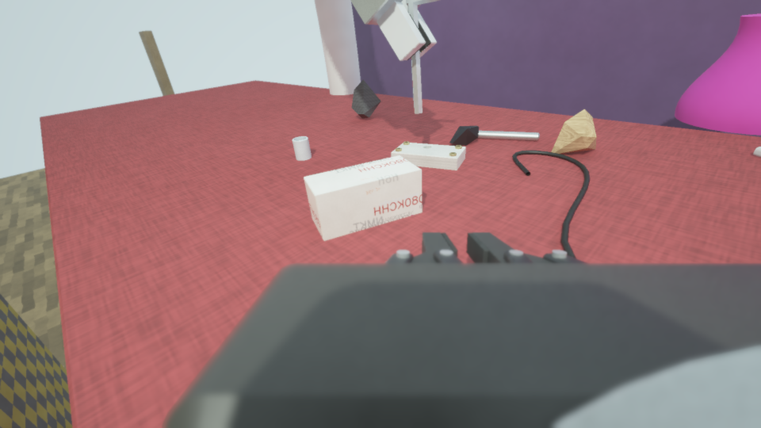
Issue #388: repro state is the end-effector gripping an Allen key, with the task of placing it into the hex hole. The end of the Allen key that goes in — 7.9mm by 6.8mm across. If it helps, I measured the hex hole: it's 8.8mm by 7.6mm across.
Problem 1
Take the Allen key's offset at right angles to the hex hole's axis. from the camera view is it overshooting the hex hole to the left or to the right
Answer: to the left

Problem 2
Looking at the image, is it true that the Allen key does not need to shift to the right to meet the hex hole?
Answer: No

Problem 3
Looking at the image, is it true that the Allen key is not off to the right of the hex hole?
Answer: Yes

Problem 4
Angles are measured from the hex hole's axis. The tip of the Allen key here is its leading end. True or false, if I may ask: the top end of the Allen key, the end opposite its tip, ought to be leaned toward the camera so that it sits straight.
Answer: True

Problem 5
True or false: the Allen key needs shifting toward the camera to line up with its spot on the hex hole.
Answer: False

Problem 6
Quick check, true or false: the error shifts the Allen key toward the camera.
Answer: True

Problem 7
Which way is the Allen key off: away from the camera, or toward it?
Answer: toward

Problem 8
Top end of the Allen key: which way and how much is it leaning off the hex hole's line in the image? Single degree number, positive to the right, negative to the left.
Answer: -2.1°
